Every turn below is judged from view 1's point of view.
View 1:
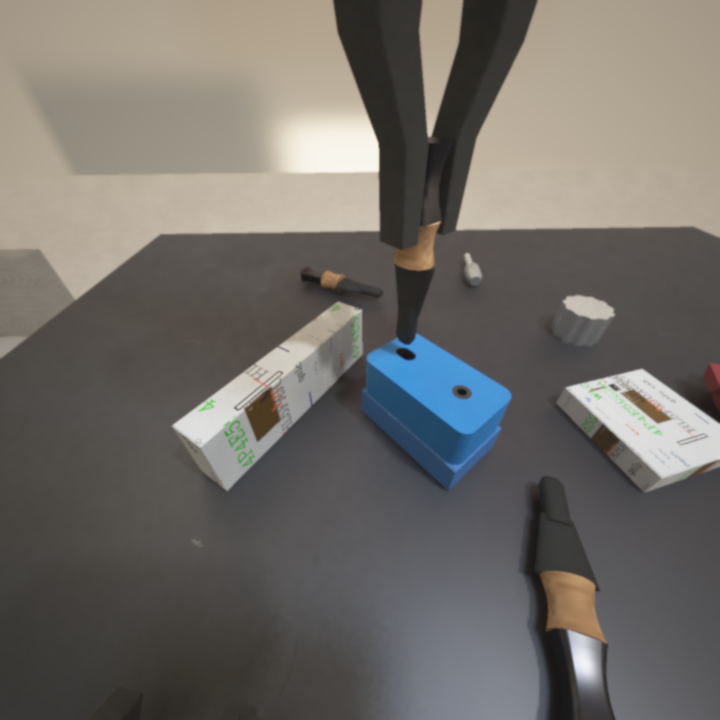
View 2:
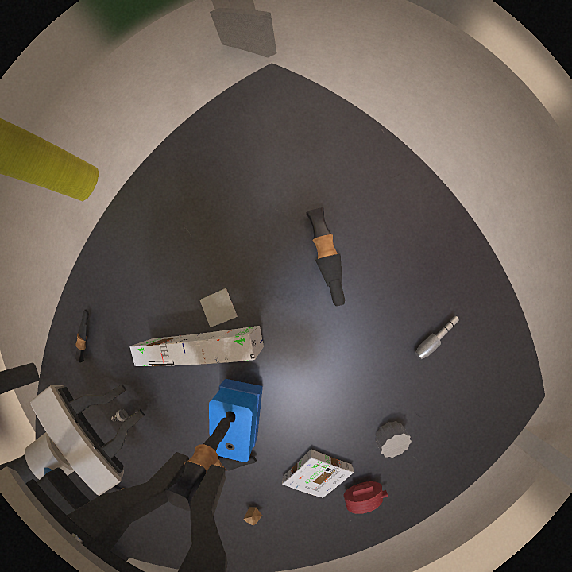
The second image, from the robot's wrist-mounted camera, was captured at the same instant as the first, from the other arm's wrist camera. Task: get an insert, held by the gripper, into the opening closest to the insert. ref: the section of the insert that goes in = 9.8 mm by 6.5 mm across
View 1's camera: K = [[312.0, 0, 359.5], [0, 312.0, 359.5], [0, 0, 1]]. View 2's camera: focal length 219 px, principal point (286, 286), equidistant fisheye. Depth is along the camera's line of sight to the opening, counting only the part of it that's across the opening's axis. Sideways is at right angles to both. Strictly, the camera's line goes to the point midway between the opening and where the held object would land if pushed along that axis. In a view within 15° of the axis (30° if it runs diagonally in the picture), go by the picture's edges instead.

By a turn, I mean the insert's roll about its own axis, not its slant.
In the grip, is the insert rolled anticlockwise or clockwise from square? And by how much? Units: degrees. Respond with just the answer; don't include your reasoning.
0°
